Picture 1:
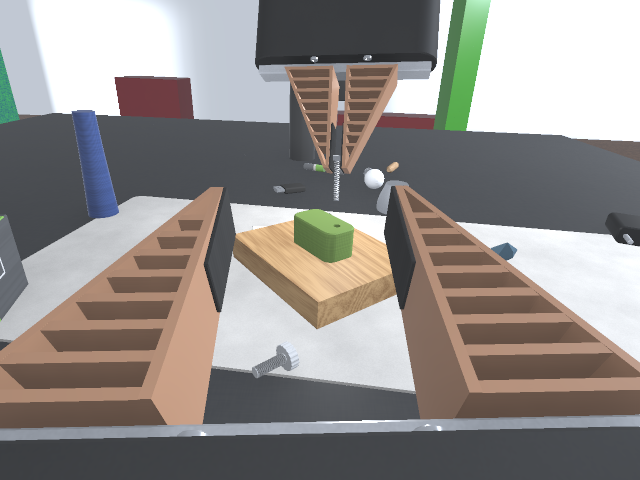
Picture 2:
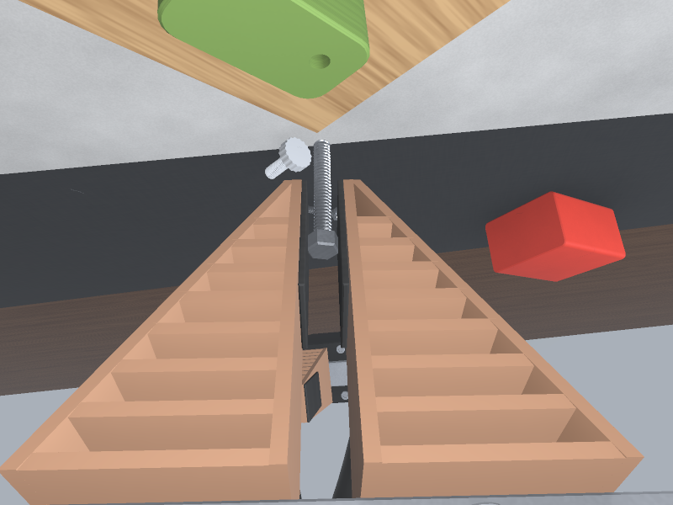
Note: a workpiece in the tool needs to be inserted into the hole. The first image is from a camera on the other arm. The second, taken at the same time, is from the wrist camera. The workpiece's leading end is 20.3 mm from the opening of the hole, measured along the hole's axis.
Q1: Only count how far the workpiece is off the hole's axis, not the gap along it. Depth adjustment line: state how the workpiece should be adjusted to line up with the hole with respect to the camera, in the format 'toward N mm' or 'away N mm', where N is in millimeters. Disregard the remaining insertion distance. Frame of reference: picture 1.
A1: away 4.4 mm
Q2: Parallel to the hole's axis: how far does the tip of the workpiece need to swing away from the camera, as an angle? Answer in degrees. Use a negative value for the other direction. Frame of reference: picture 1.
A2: 12
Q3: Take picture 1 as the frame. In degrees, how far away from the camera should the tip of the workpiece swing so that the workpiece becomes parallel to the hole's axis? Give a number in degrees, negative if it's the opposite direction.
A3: 12
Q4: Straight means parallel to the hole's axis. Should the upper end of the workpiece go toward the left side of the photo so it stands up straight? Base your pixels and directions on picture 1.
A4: No
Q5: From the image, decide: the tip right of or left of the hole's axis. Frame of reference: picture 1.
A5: Left
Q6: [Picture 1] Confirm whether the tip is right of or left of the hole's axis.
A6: Left
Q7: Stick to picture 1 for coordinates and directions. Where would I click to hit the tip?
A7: [336, 200]
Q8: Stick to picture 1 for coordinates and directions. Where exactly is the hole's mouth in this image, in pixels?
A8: [336, 225]
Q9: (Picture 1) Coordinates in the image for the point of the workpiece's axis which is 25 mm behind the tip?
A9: [337, 162]
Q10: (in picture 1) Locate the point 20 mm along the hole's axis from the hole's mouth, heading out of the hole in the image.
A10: [338, 198]
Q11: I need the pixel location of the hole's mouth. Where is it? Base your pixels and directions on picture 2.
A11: [319, 61]
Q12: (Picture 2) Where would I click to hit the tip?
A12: [321, 144]
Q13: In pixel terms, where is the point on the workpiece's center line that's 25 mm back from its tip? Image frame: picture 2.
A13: [322, 232]
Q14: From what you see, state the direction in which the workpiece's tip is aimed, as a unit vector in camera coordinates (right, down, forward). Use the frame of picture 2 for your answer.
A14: [-0.02, -0.85, 0.53]
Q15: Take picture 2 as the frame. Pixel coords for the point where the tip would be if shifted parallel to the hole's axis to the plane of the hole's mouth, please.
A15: [316, 74]
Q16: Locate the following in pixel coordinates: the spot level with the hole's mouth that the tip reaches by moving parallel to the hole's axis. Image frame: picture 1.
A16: [334, 228]
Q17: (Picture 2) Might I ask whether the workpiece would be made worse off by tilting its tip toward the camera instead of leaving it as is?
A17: No
